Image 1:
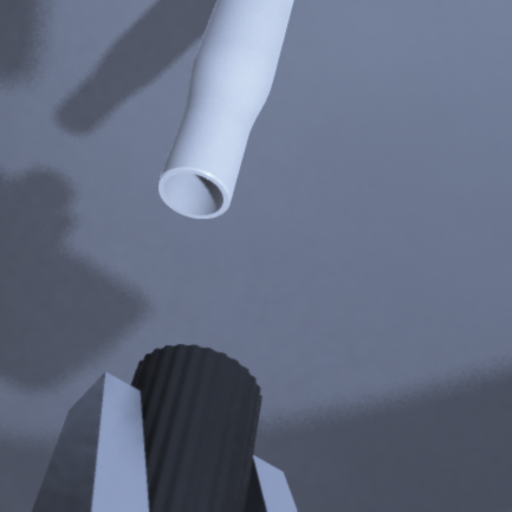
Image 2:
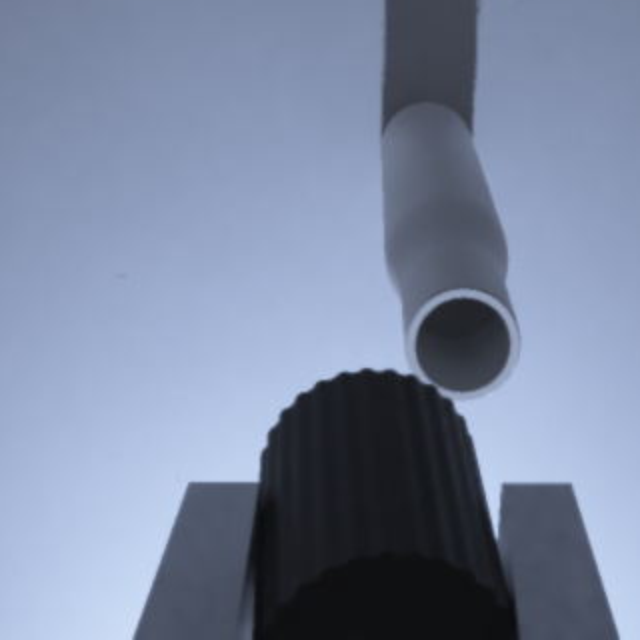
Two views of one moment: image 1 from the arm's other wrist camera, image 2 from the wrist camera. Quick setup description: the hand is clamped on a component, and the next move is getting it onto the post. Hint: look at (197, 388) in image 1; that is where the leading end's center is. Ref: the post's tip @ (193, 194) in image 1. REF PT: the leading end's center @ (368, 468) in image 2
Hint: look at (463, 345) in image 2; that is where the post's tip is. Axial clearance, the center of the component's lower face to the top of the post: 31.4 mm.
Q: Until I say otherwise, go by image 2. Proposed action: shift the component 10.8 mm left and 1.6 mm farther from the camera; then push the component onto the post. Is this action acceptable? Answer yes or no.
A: No. That move goes the wrong way. Swing the component's tail end 3° left and 8° closer to the camera, pivoting on its leading end. Shift the component 10.8 mm right and 1.6 mm farther from the camera. Then guide it straight on.

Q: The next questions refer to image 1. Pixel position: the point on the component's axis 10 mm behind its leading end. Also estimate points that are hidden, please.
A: (183, 448)

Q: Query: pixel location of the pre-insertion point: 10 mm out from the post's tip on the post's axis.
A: (178, 239)

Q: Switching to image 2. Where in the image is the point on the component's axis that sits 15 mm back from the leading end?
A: (378, 579)

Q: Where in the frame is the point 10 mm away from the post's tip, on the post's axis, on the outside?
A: (469, 379)

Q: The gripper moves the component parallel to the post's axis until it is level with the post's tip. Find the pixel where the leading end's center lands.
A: (368, 341)

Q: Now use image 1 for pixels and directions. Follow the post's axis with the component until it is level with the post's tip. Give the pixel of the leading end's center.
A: (238, 227)

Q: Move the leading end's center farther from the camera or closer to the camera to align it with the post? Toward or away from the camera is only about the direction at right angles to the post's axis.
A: closer

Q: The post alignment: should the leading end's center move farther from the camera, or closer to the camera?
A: closer
